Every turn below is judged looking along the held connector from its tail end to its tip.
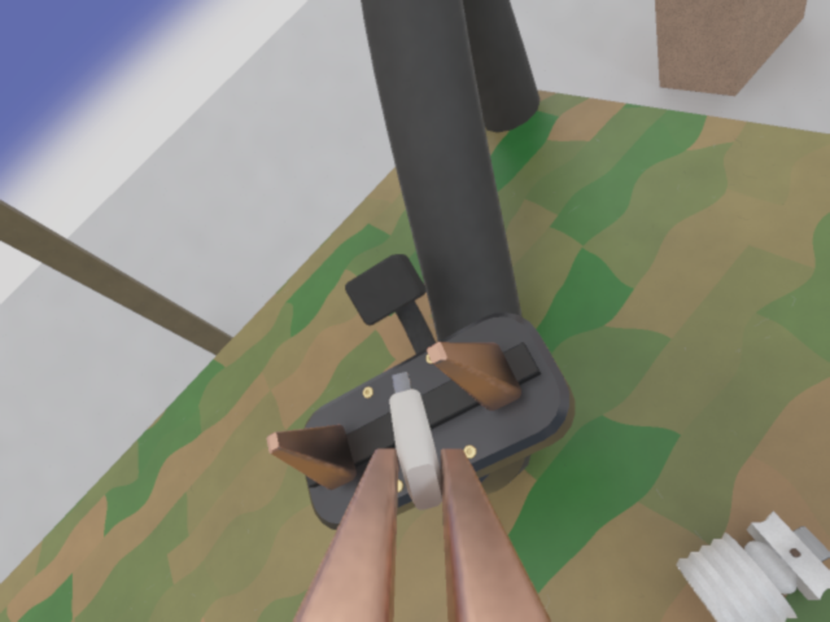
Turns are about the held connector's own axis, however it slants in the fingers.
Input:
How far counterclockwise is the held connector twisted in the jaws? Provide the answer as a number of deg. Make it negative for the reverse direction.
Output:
12

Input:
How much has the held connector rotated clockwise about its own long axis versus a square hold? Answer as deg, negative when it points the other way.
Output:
-12
